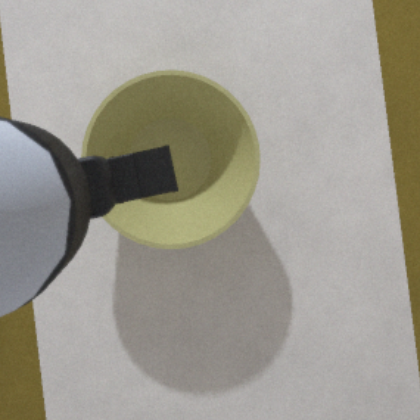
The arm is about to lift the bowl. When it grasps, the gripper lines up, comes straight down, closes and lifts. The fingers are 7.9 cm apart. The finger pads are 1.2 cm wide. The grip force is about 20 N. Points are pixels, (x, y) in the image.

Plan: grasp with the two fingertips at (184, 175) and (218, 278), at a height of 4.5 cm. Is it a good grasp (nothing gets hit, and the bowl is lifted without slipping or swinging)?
No.
